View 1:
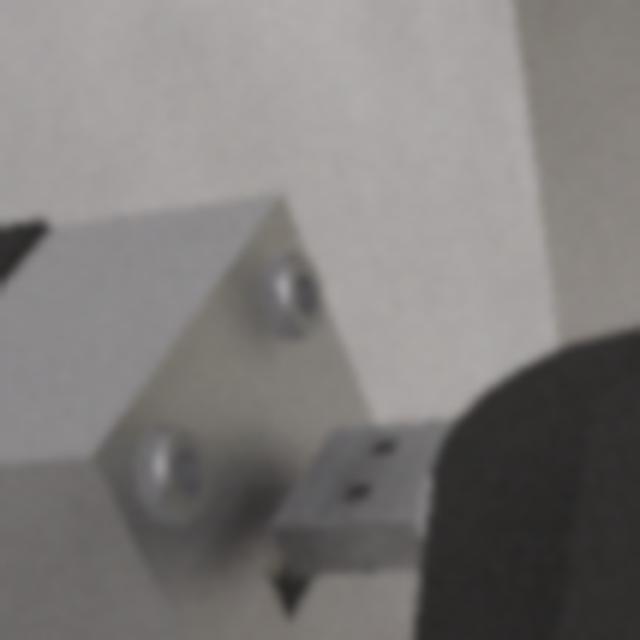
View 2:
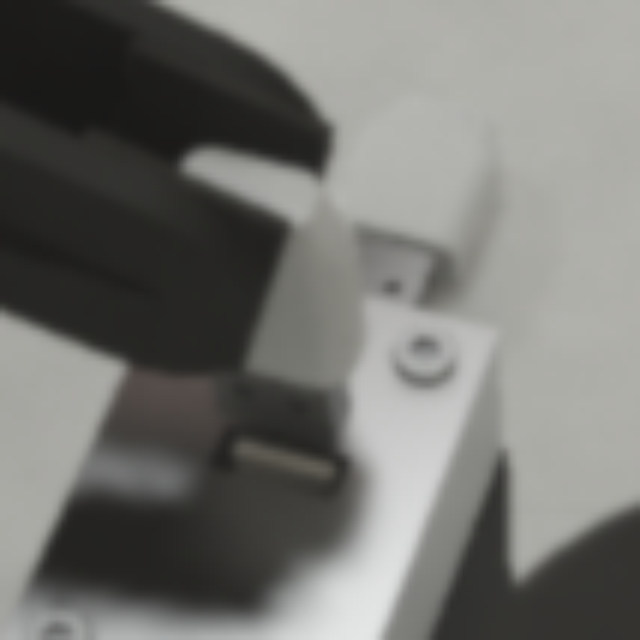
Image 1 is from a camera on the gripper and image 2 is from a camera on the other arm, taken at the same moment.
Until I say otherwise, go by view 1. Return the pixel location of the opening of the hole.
(308, 541)
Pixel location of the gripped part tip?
(309, 501)
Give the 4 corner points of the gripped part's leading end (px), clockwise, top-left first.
(329, 426), (349, 477), (288, 579), (266, 526)
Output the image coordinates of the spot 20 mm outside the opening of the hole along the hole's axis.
(566, 522)
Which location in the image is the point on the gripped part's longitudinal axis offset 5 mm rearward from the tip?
(373, 496)
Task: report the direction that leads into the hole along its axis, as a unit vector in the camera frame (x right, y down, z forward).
[-0.92, 0.07, 0.38]
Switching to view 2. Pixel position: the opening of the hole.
(280, 461)
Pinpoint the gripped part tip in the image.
(285, 413)
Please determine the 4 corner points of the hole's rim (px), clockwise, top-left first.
(226, 423), (353, 457), (335, 500), (207, 466)
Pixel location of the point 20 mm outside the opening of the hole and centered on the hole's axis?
(260, 333)
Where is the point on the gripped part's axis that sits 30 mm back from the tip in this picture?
(251, 209)
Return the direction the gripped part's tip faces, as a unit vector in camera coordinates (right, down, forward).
[-0.02, 0.45, 0.89]
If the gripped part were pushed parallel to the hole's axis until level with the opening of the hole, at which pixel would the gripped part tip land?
(287, 425)
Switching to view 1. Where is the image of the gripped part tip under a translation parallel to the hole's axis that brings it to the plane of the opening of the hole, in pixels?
(285, 503)
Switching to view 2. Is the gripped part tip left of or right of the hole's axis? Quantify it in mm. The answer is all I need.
Right, 1.1 mm
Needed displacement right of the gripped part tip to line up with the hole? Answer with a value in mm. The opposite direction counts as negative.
-1.1
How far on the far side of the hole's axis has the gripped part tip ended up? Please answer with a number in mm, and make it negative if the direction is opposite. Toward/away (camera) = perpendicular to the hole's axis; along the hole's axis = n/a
3.9
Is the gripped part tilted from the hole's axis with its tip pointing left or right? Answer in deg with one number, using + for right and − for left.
1
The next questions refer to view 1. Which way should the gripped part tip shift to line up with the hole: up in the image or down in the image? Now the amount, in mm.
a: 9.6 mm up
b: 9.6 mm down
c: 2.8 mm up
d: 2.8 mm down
d
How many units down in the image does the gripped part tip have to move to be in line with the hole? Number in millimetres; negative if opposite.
2.8
